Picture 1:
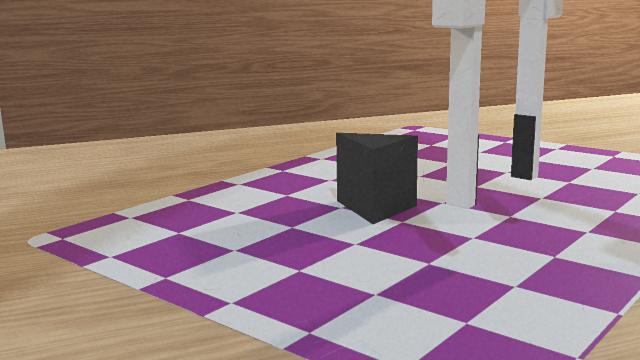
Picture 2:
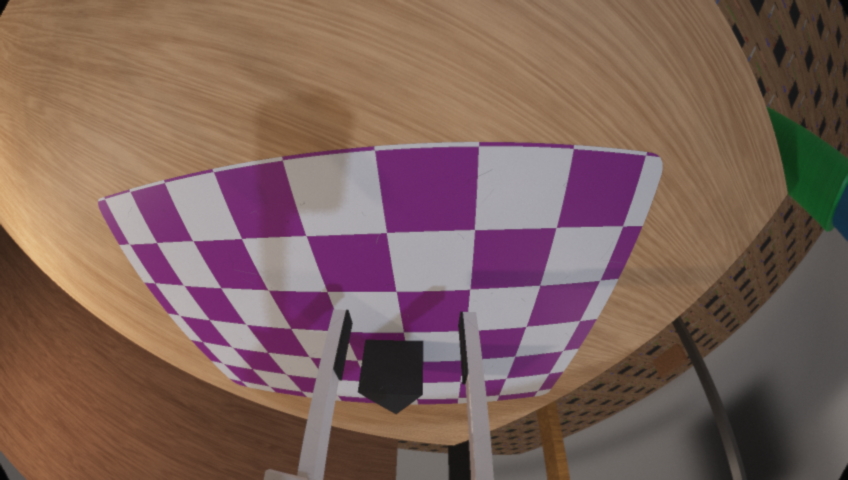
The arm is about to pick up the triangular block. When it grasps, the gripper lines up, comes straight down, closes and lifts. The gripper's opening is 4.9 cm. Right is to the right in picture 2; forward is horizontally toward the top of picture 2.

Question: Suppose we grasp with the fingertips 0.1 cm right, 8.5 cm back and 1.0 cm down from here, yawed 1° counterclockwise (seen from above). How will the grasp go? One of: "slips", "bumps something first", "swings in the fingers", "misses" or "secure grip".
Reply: secure grip
